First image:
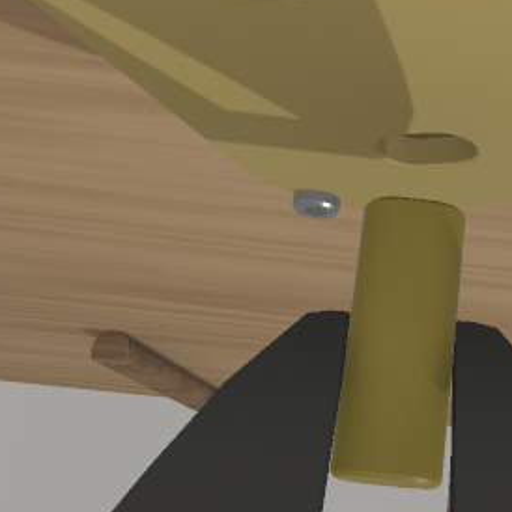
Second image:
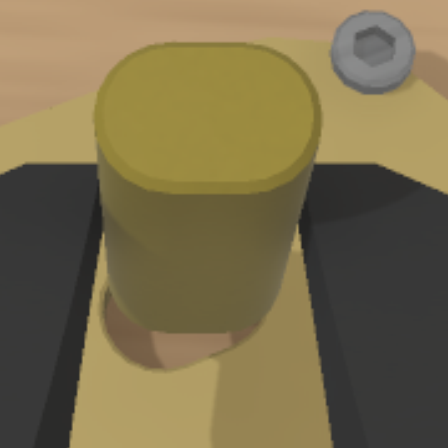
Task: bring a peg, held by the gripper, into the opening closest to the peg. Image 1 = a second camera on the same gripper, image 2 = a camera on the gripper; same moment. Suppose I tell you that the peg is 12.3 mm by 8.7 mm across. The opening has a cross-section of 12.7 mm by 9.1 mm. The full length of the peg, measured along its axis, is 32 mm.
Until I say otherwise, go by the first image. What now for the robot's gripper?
Turn the peg 22.2° counterclockwise, as seen from its back end. Shift the peg 0.6 mm right and 0.5 mm farther from the camera. Then guide it straight in.
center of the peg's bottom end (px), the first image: [415, 210]
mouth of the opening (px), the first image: [426, 151]
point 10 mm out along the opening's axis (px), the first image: [419, 226]
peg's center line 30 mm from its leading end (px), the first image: [387, 462]
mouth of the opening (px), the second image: [185, 298]
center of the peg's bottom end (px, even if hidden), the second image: [194, 274]
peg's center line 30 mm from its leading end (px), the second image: [207, 127]
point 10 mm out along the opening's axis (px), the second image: [186, 259]
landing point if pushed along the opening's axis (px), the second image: [193, 305]
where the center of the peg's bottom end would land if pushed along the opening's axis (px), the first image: [421, 148]
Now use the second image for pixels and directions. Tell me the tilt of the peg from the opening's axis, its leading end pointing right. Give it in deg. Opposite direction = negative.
-0.8
